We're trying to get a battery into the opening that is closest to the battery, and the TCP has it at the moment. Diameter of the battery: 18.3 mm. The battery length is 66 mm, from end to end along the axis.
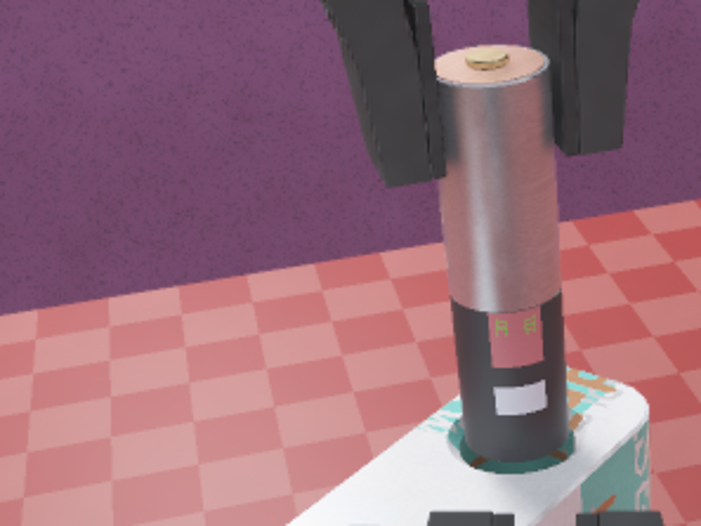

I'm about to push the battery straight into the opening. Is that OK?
Yes. It's lined up and straight, so slide it straight in.
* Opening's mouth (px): (516, 434)
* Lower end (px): (517, 434)
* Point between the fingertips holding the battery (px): (492, 149)
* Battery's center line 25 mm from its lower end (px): (507, 306)
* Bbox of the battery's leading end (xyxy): [465, 406, 569, 464]
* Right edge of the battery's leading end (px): (569, 430)
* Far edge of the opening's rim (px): (514, 403)
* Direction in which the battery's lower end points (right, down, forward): [0.05, 0.81, 0.59]
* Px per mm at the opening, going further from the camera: 3.1
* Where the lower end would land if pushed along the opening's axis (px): (517, 435)
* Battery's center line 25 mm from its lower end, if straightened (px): (506, 306)
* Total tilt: 0°
